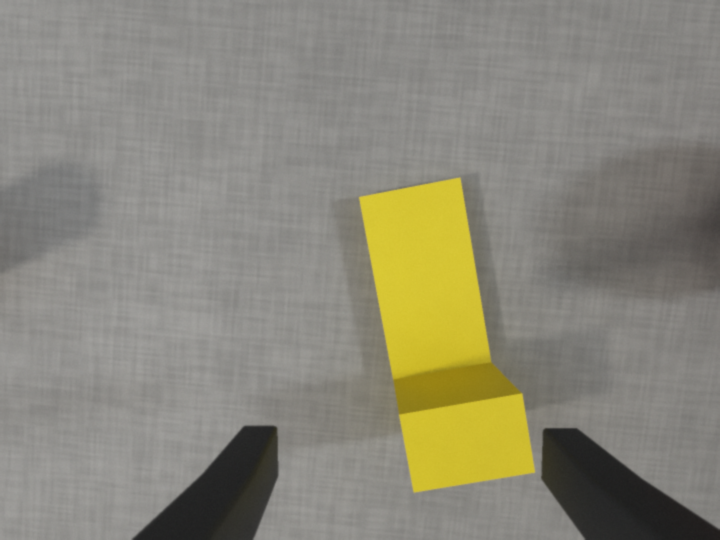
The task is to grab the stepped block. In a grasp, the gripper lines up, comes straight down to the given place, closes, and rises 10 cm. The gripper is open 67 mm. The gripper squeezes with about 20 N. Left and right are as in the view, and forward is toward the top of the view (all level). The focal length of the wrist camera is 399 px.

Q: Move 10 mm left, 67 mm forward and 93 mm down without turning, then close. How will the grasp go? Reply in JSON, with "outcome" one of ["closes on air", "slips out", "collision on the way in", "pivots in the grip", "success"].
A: {"outcome": "collision on the way in"}
